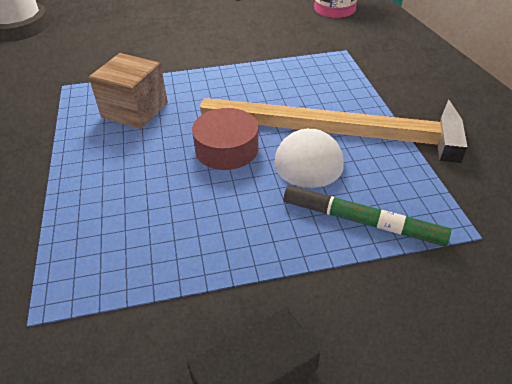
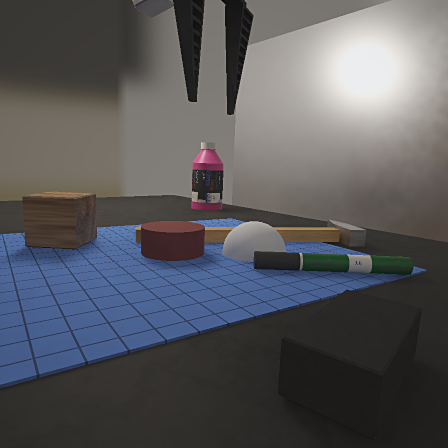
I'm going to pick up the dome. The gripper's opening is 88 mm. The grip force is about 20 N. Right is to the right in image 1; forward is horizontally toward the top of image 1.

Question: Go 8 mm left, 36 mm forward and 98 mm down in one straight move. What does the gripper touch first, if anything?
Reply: Nothing
